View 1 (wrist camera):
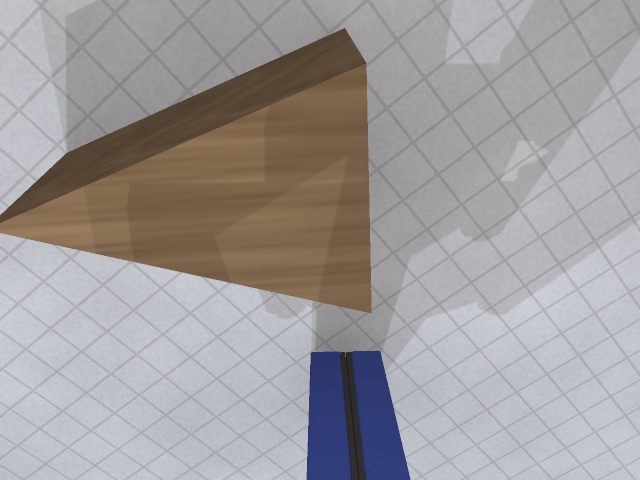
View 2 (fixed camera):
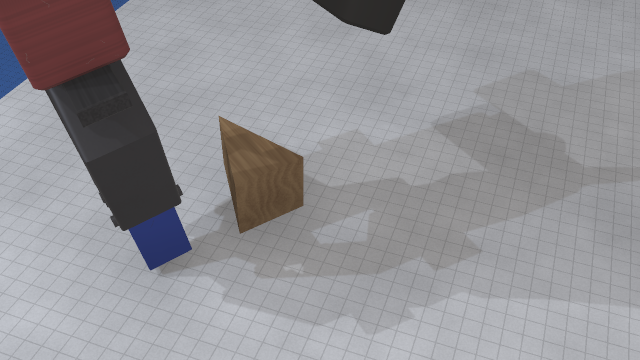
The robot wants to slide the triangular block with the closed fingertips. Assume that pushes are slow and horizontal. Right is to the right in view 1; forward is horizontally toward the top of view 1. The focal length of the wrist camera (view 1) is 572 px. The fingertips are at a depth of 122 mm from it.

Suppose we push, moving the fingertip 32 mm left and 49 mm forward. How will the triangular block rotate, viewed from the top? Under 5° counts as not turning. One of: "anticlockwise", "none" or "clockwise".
clockwise

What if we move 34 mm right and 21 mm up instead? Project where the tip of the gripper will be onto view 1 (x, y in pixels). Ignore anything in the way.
[537, 458]

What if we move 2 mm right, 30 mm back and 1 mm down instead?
[349, 478]
